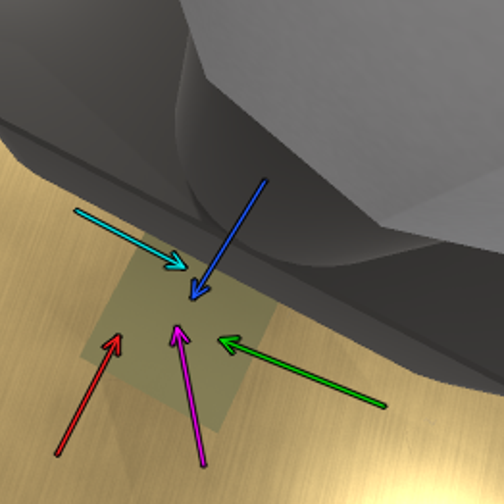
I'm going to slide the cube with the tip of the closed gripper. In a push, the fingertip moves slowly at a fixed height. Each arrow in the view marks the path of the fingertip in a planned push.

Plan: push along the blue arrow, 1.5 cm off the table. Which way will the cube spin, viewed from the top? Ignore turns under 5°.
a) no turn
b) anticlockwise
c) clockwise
a
